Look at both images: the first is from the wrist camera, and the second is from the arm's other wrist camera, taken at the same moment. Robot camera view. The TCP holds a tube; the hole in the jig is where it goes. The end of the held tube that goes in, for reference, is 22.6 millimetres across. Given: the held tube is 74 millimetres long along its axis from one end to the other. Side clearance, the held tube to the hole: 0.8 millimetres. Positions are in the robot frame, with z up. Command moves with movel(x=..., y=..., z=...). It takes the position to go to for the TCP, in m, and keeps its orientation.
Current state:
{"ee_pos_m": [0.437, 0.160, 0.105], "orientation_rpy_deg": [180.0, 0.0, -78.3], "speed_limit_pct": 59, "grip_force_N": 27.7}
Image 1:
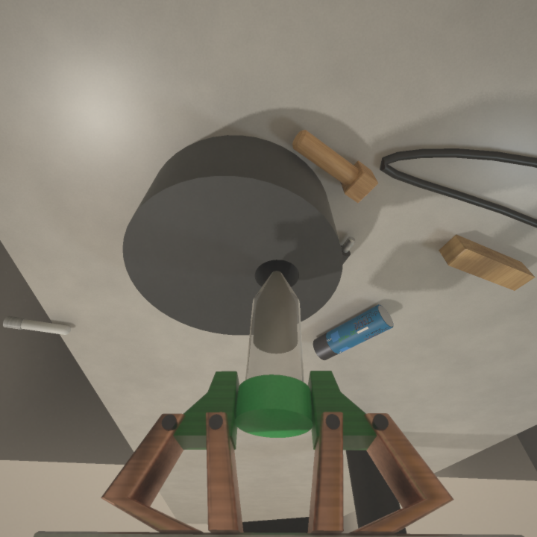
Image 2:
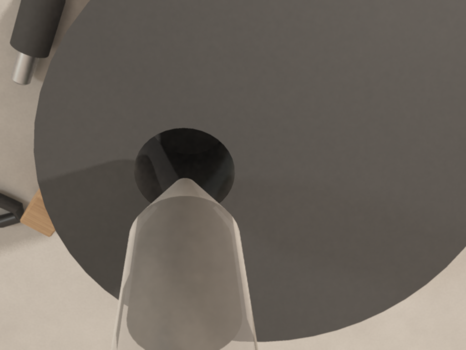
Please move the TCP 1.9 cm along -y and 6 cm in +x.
movel(x=0.497, y=0.141, z=0.105)
